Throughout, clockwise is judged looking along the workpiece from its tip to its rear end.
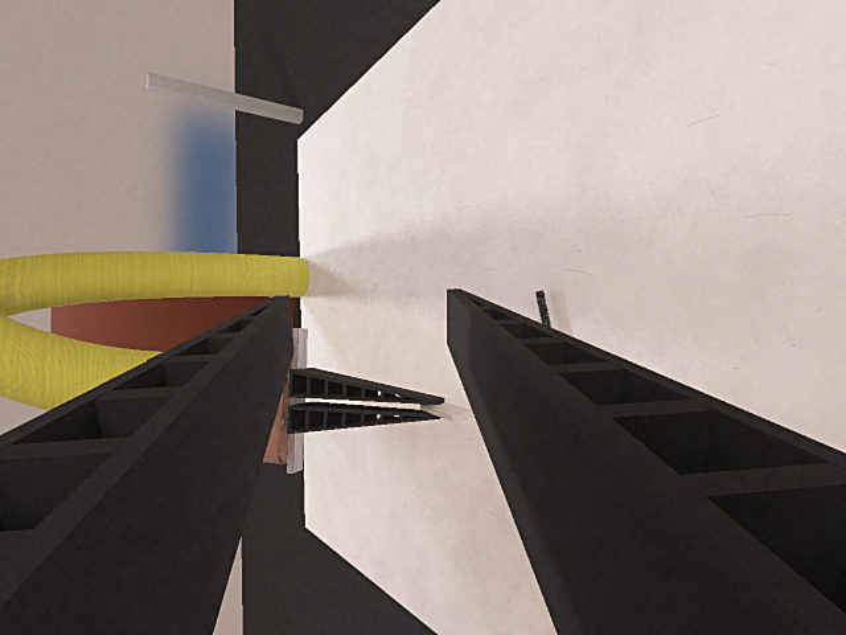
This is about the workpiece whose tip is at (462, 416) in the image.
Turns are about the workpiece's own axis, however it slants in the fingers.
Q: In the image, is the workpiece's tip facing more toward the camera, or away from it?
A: Toward
